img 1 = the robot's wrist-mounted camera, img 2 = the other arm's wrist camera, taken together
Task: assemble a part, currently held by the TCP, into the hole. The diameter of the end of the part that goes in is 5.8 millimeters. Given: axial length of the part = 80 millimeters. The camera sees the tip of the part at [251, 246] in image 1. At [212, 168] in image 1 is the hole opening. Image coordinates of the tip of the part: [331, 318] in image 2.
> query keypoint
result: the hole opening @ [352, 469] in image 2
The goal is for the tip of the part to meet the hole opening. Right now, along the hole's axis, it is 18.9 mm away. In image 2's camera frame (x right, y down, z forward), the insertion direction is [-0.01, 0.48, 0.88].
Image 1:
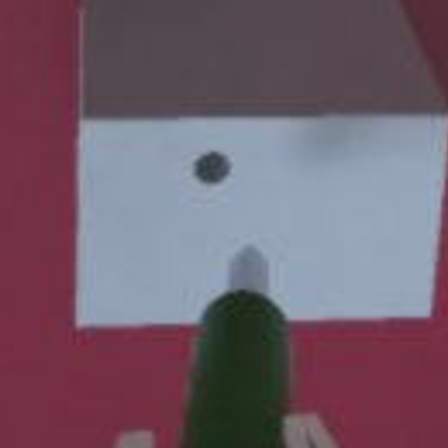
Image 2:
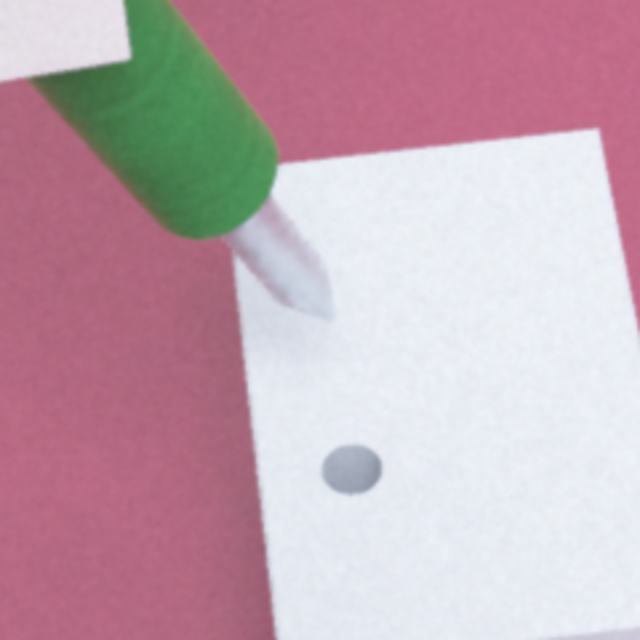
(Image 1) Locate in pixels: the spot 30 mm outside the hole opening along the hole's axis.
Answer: [232, 302]
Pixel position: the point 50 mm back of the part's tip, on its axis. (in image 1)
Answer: [236, 427]
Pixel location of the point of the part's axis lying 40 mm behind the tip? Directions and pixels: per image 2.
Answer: [159, 112]
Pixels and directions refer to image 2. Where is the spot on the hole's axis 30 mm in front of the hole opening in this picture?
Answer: [330, 277]
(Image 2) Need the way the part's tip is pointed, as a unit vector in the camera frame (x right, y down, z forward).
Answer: [0.26, 0.27, 0.93]
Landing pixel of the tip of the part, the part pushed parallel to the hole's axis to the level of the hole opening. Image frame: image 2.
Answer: [345, 435]
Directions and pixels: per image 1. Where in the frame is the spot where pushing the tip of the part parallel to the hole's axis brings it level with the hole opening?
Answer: [236, 166]
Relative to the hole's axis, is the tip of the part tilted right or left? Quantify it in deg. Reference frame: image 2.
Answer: Right, 17°
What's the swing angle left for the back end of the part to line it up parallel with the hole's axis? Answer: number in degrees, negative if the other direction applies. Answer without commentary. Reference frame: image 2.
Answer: -17
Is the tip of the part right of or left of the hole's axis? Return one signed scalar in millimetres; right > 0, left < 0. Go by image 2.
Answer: -0.3
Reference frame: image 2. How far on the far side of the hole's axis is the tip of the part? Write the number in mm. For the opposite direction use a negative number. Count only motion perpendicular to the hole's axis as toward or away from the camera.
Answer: 4.1
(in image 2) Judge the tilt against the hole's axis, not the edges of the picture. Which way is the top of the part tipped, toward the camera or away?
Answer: toward
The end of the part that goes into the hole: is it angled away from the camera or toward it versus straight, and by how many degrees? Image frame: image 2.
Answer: Away from the camera, 10°
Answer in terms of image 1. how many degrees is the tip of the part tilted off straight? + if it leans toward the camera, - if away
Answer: -19°
